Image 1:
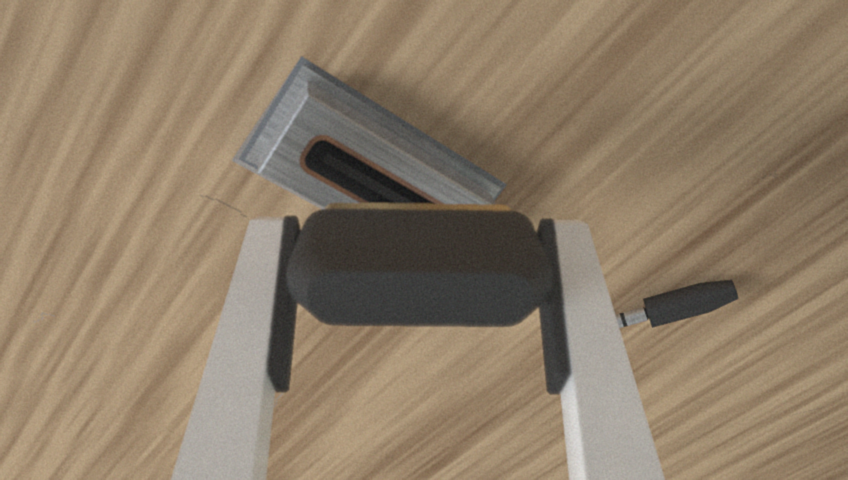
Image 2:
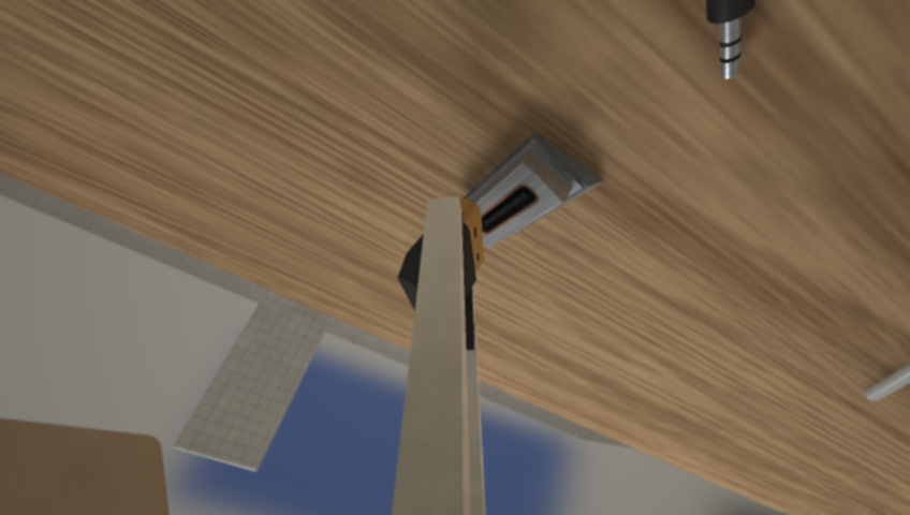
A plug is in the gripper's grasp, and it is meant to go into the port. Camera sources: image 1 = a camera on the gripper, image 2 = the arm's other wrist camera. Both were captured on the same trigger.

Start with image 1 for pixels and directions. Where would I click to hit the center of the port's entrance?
(382, 191)

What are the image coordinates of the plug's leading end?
(418, 220)

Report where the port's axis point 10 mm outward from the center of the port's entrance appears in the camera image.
(388, 214)

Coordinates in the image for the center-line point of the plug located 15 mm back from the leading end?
(419, 255)

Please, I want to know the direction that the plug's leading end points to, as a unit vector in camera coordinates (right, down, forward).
[-0.01, -0.39, 0.92]

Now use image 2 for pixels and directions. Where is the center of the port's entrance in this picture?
(502, 212)

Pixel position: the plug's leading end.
(474, 232)

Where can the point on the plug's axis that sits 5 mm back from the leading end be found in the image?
(466, 243)

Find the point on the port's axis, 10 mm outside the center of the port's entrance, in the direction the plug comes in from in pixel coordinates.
(489, 230)

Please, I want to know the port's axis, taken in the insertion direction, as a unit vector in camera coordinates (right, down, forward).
[0.51, -0.69, 0.51]

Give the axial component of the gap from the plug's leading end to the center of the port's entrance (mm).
17 mm

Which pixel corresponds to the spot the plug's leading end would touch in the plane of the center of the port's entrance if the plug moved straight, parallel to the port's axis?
(498, 201)

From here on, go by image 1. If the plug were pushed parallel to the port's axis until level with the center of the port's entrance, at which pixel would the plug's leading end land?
(405, 181)

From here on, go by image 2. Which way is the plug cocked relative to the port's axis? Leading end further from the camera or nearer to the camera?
Nearer

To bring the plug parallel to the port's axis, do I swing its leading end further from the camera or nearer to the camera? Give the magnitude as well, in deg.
Further, 9 deg

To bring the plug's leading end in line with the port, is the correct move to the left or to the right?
Right

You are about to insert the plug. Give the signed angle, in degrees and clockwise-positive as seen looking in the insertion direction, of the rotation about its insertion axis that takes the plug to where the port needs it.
+34°

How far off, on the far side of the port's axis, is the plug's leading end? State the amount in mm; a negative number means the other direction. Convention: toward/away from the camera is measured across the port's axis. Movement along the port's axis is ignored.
-3

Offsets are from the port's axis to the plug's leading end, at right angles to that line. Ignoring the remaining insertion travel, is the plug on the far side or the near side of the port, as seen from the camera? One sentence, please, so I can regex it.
It is on the near side.

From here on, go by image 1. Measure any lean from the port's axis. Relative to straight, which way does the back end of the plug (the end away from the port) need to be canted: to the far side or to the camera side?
Far side

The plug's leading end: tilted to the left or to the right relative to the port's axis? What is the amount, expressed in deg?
Right, 6 deg
